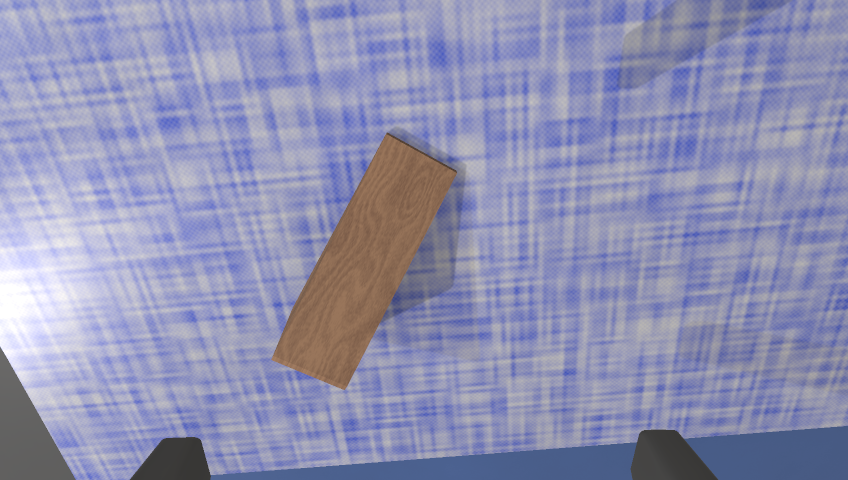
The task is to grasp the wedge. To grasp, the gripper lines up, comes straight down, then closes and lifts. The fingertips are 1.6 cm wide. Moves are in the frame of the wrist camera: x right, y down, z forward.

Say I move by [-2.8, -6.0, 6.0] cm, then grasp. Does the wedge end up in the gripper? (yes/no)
no

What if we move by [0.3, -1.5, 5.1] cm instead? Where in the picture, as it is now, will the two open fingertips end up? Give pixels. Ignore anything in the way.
[287, 340] and [576, 336]

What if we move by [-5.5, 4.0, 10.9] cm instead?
[190, 439] and [403, 436]

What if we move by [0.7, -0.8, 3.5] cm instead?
[286, 377] and [608, 372]

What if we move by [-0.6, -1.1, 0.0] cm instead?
[176, 408] and [605, 401]

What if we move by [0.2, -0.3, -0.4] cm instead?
[205, 453] and [652, 446]
